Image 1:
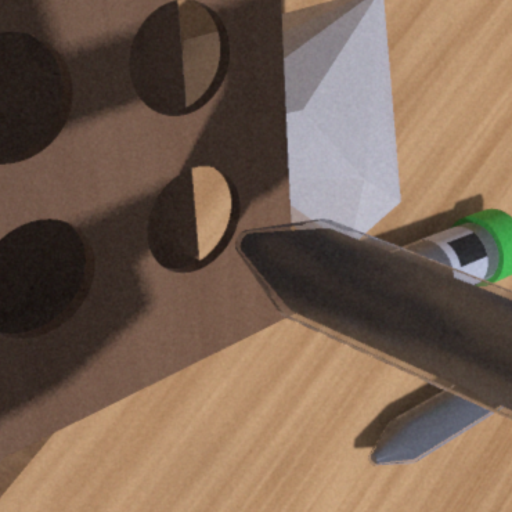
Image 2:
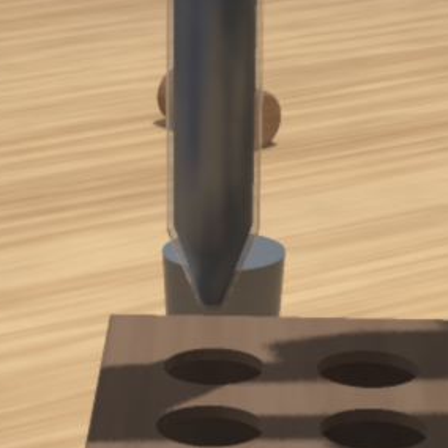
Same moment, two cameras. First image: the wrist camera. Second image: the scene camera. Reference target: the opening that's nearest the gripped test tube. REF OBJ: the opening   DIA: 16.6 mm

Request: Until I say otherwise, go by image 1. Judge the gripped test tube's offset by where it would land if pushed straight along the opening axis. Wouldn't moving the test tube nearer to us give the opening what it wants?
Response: Yes
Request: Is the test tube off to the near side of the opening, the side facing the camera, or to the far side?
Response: far
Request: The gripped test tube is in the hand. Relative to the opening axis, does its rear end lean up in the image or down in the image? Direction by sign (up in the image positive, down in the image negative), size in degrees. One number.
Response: 0
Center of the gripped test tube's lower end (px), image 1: (245, 241)
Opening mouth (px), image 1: (195, 220)
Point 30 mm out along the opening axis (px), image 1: (342, 283)
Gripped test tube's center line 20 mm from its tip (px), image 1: (345, 284)
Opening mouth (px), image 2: (214, 366)
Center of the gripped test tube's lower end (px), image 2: (212, 307)
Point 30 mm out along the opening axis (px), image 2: (216, 190)
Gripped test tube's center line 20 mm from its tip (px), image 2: (213, 189)
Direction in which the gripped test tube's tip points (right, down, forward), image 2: [0.02, 0.92, 0.39]
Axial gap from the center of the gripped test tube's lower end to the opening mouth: 10.2 mm
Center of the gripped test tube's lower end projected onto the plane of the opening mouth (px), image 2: (211, 365)
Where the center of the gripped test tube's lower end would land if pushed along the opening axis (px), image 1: (198, 221)
